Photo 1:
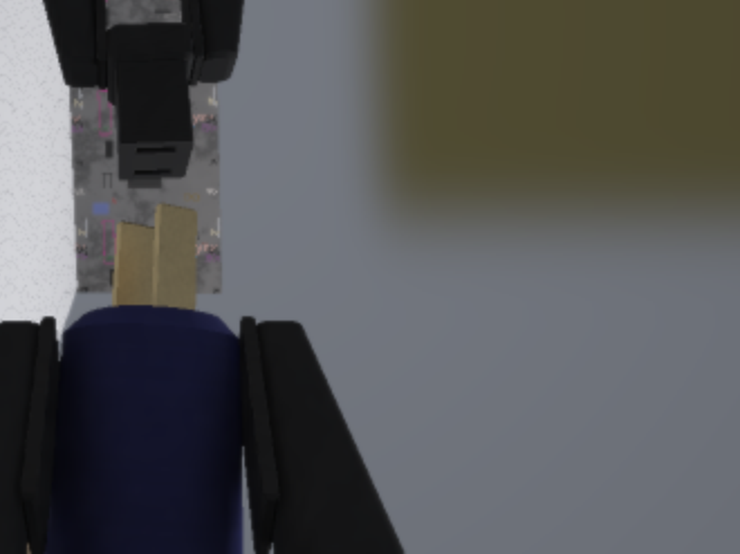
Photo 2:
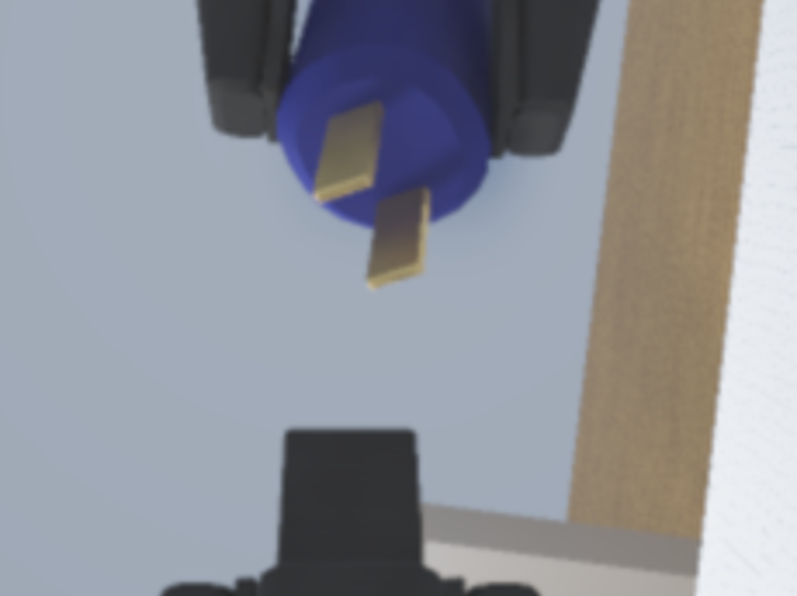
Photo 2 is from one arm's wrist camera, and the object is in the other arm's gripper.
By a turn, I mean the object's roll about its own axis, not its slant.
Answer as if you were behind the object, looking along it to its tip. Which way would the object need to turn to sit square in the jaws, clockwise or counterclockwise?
counterclockwise

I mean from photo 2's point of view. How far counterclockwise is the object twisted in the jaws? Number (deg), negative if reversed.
28.9

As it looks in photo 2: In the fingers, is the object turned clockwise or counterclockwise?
counterclockwise
